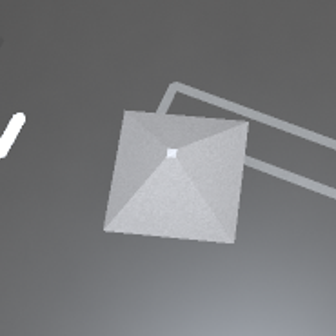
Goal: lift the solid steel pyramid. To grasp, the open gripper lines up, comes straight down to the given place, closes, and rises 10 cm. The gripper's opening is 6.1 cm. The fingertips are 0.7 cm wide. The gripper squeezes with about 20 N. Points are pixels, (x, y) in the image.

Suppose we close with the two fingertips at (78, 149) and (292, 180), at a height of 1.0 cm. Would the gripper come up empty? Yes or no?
Yes
